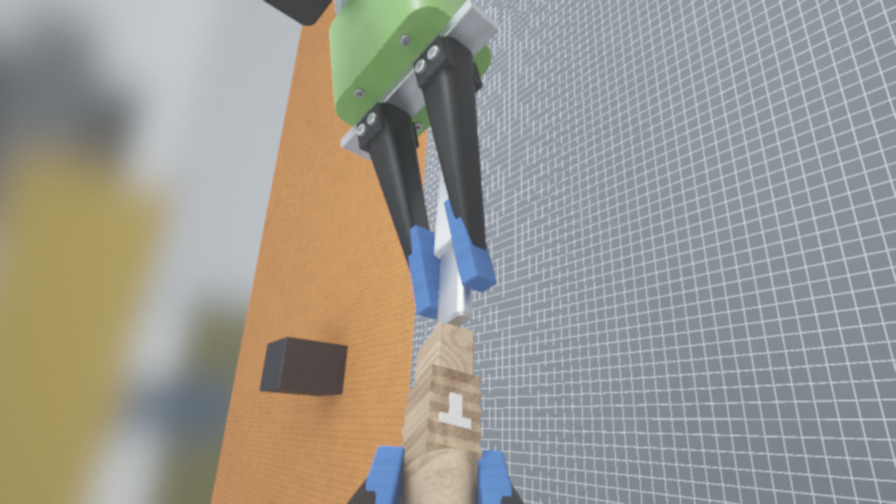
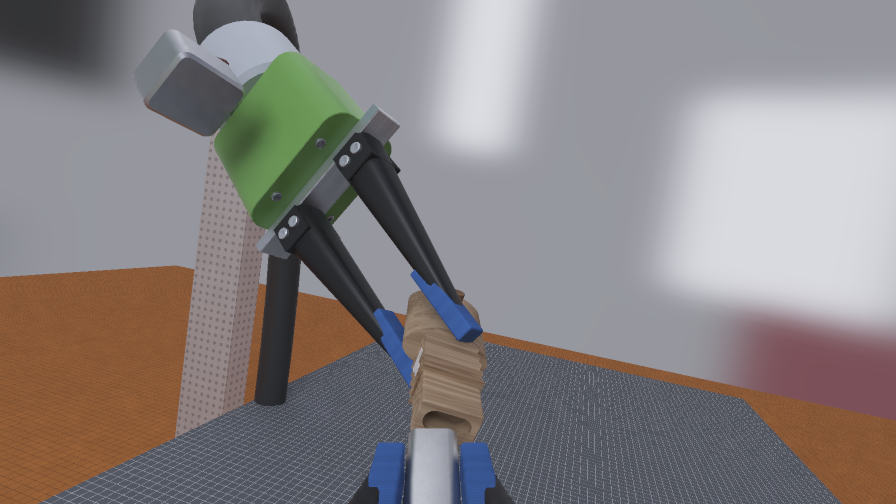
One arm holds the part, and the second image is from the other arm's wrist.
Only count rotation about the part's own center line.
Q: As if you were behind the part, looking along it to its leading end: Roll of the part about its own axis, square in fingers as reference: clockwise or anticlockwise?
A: clockwise
